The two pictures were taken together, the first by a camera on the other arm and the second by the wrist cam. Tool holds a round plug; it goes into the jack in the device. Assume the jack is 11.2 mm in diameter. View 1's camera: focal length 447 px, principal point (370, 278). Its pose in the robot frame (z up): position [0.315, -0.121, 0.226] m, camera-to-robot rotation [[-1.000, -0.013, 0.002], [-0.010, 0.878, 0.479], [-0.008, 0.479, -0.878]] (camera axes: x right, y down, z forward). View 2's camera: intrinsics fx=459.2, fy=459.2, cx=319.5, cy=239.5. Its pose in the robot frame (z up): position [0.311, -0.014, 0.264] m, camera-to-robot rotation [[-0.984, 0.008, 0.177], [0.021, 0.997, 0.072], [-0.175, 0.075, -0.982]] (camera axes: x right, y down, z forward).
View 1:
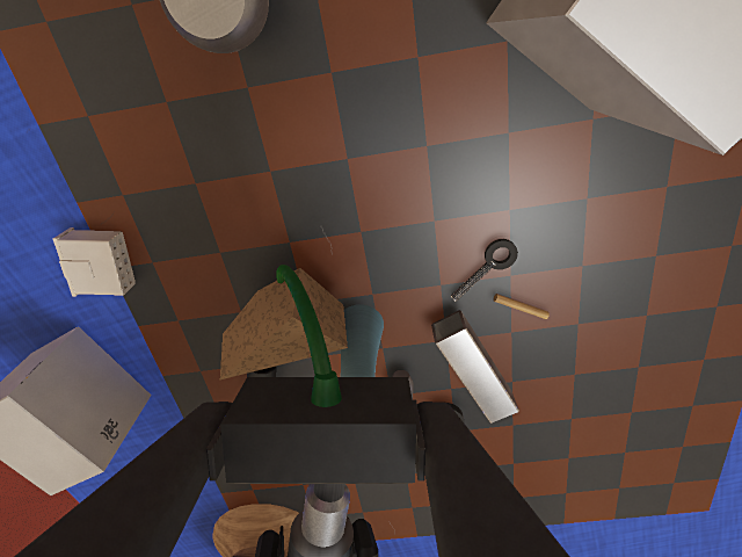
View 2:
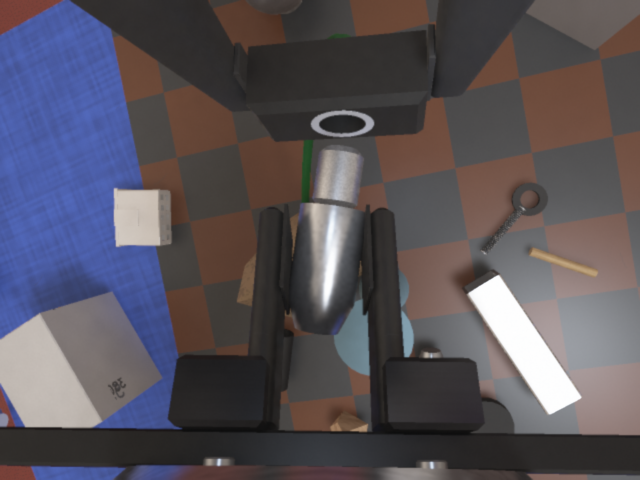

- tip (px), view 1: (329, 489)
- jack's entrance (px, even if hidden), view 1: (328, 460)
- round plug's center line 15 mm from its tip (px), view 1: (321, 534)
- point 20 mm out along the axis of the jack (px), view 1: (330, 529)
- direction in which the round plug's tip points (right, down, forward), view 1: [0.15, -0.92, -0.36]
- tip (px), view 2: (342, 149)
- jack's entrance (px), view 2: (342, 124)
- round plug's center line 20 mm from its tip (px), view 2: (330, 234)
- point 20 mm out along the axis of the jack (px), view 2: (342, 206)
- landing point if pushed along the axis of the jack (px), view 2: (342, 121)
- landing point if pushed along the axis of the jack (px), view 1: (328, 464)

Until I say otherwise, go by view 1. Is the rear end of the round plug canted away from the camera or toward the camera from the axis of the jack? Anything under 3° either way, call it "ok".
away

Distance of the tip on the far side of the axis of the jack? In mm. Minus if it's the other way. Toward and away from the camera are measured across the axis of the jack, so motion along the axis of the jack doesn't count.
-1.6

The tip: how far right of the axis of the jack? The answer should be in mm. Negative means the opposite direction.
0.0
